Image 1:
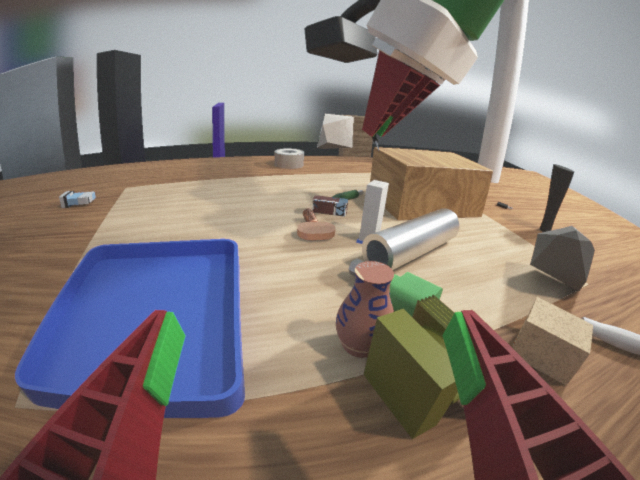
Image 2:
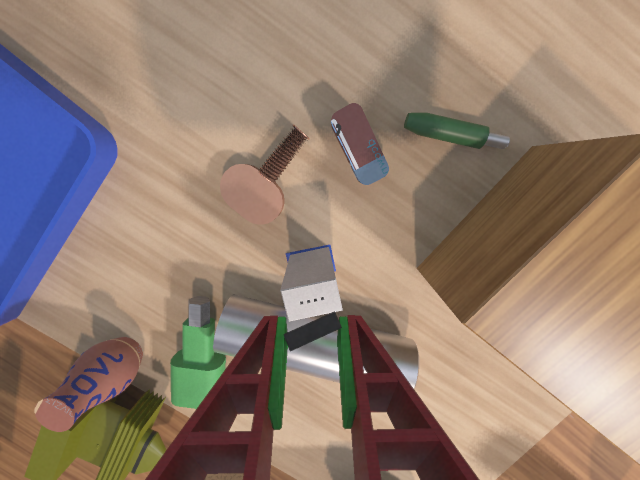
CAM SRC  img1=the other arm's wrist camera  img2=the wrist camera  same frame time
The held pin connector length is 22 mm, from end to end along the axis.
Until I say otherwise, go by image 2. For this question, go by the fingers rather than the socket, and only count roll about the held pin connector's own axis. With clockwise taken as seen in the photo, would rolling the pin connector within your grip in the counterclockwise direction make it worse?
Yes

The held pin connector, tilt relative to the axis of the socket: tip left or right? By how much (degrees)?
right, 0.1 degrees

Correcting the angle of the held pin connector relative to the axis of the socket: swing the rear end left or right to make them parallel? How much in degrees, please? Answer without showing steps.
right, 0.1 degrees

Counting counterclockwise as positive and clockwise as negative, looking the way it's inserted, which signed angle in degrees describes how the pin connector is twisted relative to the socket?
10.7°

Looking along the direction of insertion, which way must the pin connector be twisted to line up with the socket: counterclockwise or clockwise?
clockwise

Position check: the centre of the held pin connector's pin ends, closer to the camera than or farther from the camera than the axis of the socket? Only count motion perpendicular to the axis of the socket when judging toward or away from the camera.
closer

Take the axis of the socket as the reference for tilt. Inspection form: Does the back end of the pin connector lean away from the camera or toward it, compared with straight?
The back end leans 28.7° toward the camera.

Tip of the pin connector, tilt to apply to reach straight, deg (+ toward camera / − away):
28.7°

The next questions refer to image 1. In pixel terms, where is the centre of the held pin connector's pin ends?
[378, 150]

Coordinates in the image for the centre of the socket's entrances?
[378, 183]

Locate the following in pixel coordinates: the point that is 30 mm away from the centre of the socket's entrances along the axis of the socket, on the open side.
[383, 146]

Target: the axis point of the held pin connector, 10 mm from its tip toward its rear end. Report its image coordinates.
[374, 138]

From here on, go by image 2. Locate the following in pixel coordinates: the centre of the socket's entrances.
[311, 300]

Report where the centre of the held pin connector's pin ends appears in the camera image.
[312, 329]

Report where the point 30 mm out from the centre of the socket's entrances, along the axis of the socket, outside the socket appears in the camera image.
[311, 349]

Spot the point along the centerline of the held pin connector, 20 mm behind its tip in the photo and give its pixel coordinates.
[312, 330]

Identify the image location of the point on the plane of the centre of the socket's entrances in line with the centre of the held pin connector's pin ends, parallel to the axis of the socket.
[312, 291]

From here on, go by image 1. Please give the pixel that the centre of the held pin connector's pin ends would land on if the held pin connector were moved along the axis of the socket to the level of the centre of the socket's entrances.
[374, 182]

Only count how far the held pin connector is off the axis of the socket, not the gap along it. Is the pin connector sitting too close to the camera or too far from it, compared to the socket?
Too far

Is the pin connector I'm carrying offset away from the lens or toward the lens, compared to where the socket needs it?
It's offset away from the lens.
